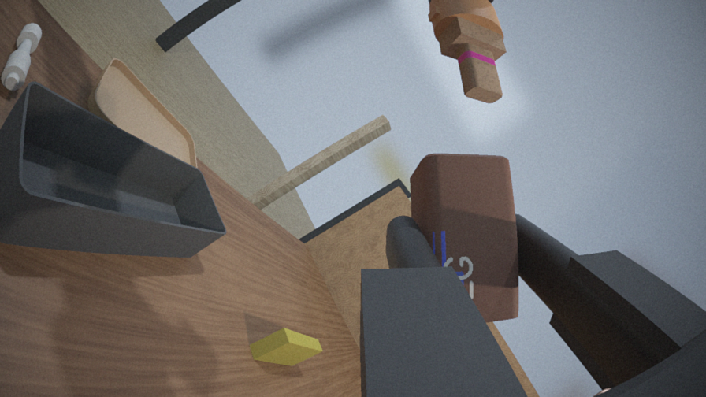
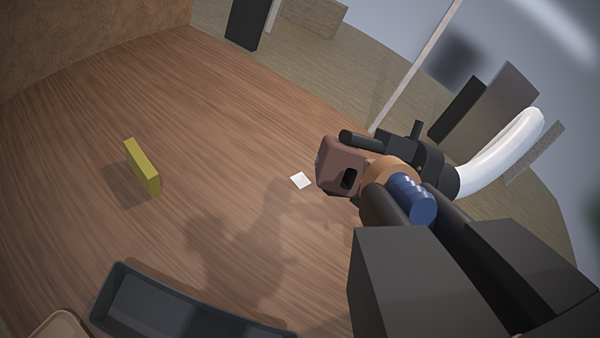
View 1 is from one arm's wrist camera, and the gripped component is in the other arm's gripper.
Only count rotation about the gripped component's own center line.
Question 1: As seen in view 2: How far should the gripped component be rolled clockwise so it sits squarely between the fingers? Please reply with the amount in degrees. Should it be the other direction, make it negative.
0
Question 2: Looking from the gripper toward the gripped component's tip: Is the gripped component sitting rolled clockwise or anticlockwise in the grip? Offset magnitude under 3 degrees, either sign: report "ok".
ok
